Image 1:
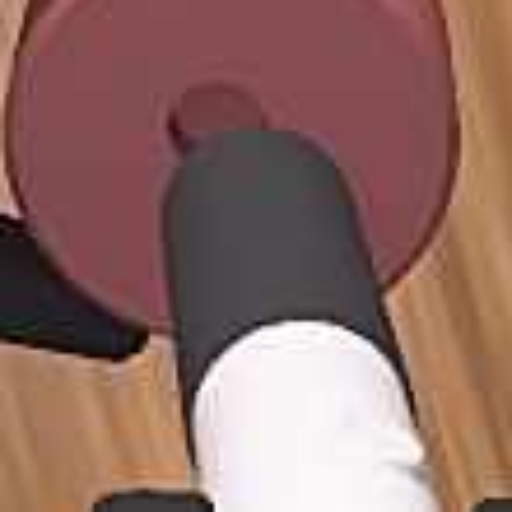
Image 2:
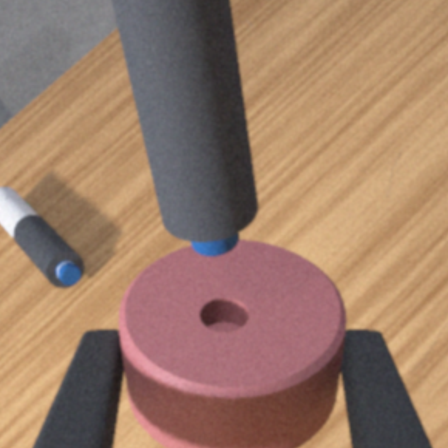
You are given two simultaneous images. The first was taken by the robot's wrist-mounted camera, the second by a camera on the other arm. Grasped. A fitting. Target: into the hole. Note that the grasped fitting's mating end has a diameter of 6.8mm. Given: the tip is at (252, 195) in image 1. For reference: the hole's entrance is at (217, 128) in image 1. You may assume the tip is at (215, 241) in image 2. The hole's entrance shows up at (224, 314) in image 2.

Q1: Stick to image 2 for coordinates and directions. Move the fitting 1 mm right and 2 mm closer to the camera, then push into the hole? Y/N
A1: No. Tilt the fitting's tail end 8 deg right, pivoting on its tip. Then make that move, and guide it straight in.
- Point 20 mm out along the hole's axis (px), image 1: (210, 249)
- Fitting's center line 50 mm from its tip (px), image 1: (316, 499)
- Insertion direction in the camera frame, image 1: [-0.01, -0.53, 0.85]
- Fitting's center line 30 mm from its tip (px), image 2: (177, 35)
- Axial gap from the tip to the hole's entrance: 12 mm
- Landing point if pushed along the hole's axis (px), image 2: (216, 303)
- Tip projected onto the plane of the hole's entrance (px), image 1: (254, 127)
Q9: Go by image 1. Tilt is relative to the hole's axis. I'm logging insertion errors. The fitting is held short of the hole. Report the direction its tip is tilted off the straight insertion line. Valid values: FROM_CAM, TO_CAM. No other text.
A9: FROM_CAM
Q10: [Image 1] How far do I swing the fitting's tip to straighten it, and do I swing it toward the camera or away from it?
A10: 7°, toward the camera
